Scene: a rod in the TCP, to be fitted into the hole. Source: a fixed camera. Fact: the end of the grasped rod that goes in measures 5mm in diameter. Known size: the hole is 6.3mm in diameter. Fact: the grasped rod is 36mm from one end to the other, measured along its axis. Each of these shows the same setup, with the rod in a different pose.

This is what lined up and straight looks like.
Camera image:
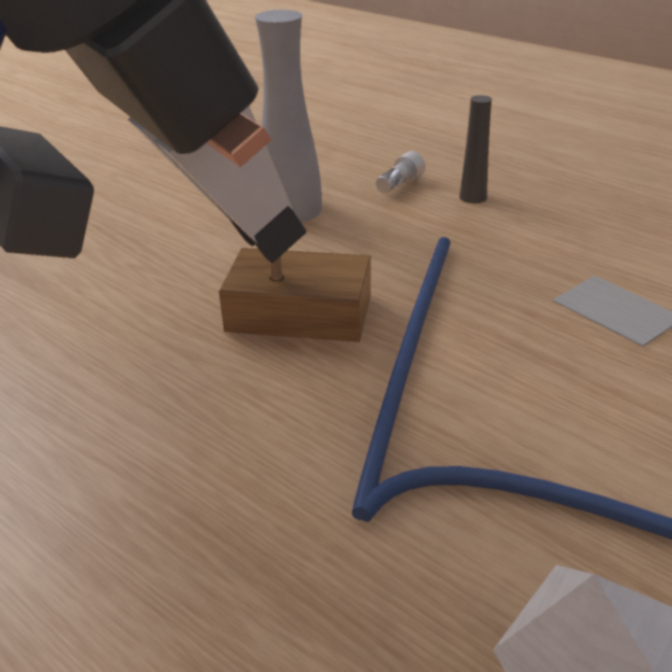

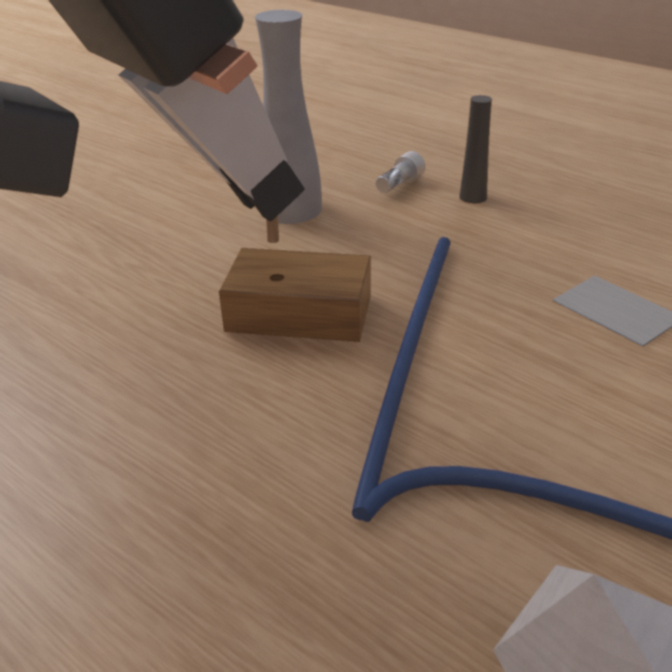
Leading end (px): [273, 240]
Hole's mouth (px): [276, 277]

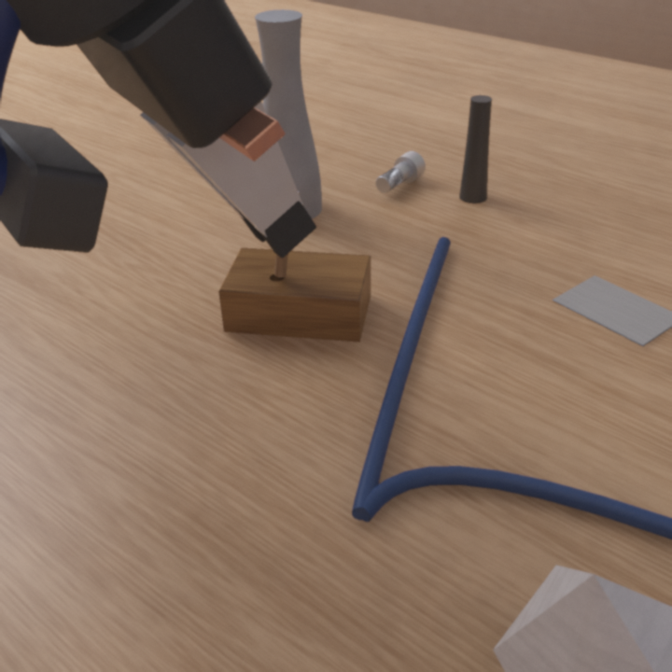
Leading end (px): [280, 274]
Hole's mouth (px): [276, 277]
